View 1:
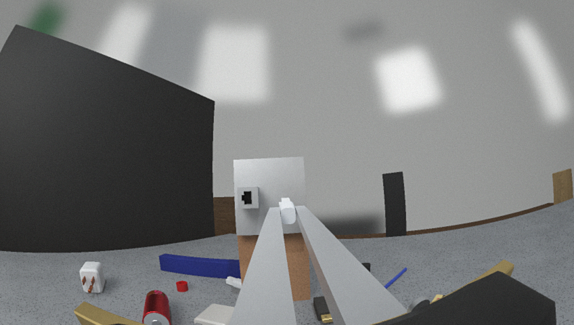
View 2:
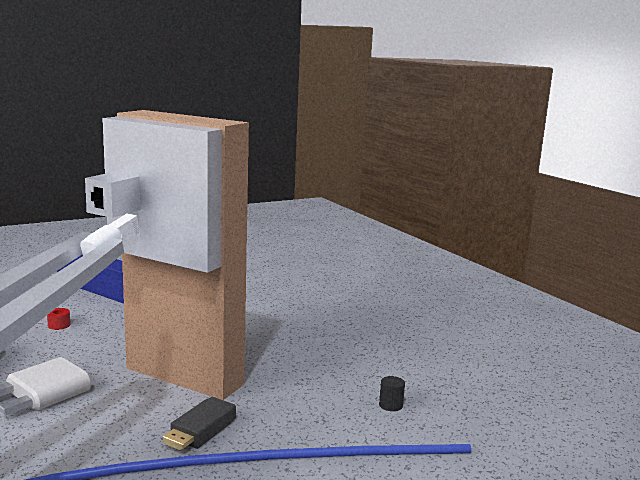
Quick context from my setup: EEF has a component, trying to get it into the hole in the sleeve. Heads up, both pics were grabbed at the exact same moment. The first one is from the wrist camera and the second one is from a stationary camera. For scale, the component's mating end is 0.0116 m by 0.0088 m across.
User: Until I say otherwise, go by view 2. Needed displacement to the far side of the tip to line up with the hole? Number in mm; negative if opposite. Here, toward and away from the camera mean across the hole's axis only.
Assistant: 29
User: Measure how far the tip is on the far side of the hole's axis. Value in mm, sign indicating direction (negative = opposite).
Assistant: -29
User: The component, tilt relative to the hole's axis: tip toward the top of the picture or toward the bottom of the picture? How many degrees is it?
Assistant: up, 13°
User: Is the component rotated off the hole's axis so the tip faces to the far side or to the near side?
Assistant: near side
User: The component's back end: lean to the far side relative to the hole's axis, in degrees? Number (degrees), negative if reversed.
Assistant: 5
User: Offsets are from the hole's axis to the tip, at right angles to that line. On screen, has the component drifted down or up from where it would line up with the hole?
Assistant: Down
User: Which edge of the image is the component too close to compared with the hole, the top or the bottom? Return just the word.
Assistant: bottom
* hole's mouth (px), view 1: [247, 197]
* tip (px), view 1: [285, 204]
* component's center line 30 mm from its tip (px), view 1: [288, 215]
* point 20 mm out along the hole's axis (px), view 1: [244, 197]
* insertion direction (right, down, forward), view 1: [-0.04, 0.17, 0.98]
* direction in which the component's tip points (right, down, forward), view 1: [-0.05, -0.06, 1.00]
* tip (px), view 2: [134, 224]
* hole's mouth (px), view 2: [98, 197]
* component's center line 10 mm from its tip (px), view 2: [121, 232]
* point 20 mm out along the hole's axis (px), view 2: [70, 204]
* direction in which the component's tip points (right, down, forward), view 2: [0.46, -0.45, 0.77]
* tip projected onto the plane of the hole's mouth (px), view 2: [146, 220]
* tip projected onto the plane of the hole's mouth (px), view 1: [284, 204]
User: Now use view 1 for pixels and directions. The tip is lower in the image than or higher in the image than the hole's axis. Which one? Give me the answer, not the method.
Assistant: lower
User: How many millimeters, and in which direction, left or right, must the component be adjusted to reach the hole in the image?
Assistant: 34 mm, left
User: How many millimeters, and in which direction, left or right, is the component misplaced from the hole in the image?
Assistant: 34 mm, right
